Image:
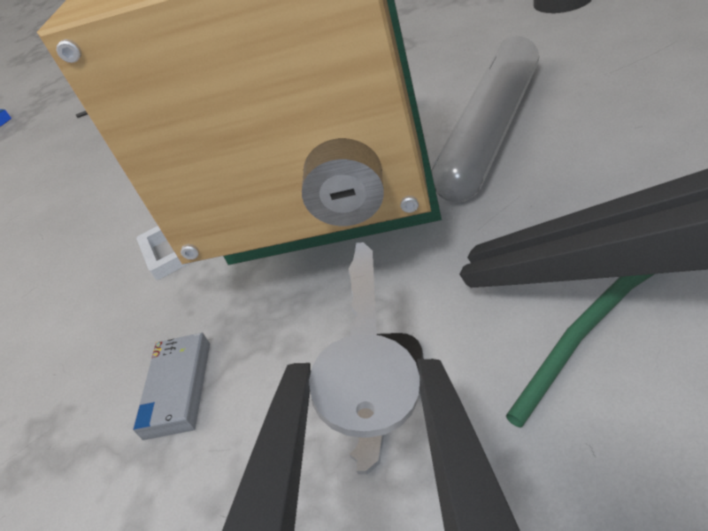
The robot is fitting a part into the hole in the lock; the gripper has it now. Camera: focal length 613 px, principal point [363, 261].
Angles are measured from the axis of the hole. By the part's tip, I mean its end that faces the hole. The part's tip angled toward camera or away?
toward
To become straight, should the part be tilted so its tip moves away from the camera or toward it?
It should be tilted so its tip moves away from the camera.
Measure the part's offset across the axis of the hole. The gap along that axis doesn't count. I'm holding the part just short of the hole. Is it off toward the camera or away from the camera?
It's off away from the camera.
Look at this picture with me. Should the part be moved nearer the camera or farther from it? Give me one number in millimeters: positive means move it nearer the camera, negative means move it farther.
+11 mm
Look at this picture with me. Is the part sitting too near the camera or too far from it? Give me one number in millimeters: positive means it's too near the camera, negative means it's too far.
-11 mm
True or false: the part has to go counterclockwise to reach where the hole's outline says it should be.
True.
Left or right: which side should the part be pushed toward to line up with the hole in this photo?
left
